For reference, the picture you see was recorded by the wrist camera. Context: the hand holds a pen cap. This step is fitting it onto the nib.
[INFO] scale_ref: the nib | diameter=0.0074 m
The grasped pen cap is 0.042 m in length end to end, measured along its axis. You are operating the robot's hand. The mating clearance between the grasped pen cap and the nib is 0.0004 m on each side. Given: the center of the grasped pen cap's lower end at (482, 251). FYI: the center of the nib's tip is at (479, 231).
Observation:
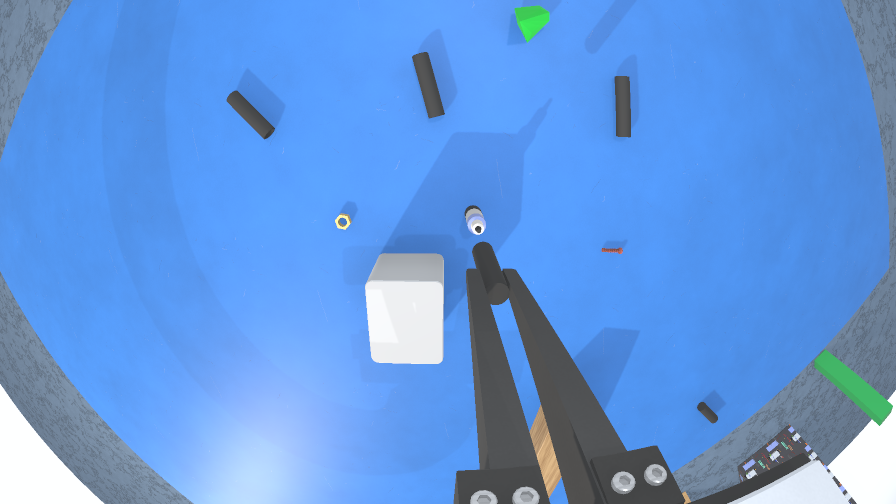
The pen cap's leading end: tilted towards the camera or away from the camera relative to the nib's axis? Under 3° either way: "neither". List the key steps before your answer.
If it were straight, the pen cap would be seen about 20° from end-on
It's seen about 26° from end-on
Its back end leans 26 - 20 = 6° away from the camera, so its leading end points towards the camera
=> towards
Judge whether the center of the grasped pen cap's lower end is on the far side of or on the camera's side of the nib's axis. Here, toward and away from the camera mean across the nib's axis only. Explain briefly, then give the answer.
Leading end at (482, 251), nib at (479, 231)
Gap along the axis ≈ 24.0 mm
Pushed straight on, it lands at (478, 237)
Its miss has a component of 5.6 px away from the camera
Scale that way ≈ 1.7 px/mm
Offset = 5.6 / 1.7 = 3.3 mm
=> far side
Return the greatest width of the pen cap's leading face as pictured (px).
21 px
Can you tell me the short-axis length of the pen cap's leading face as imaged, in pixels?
19 px
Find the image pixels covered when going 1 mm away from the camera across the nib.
1.7
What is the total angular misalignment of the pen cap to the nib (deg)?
7°
